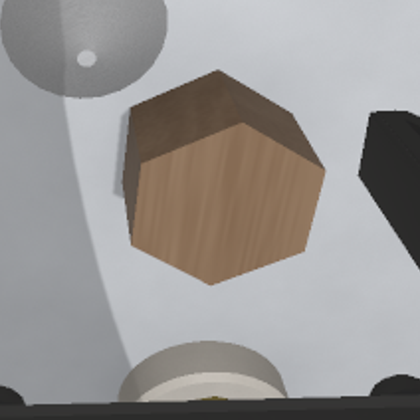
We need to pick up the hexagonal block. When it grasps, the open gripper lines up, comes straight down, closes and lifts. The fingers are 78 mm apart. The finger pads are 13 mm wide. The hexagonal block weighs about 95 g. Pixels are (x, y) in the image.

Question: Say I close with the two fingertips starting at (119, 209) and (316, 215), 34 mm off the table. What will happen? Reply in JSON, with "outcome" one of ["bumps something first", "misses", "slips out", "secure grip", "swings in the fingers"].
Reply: {"outcome": "secure grip"}
